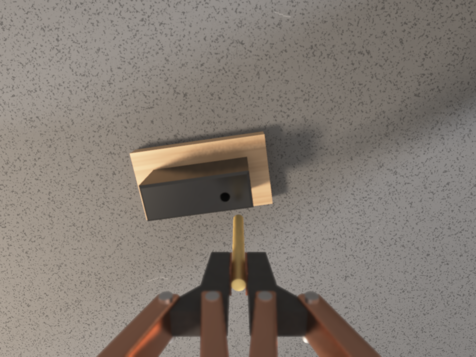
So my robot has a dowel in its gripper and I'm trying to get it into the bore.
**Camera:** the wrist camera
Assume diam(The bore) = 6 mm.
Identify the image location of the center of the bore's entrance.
(225, 197)
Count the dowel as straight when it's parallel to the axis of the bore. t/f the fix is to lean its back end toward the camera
true
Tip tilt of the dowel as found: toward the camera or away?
As found, the tip is tilted 2° toward the camera.
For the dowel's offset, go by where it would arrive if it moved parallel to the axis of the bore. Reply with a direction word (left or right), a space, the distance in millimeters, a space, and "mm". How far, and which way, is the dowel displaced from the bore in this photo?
right 8.3 mm
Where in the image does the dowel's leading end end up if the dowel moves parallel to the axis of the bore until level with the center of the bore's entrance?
(238, 207)
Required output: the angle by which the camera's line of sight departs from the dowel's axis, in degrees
27
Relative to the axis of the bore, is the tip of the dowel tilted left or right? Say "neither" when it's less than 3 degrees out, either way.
neither
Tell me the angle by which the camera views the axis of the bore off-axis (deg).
21
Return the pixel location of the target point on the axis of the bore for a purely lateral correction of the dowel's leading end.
(224, 208)
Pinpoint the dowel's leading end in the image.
(238, 218)
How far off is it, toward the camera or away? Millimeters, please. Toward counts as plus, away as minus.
-5.8 mm
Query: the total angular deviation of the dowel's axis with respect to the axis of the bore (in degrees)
2
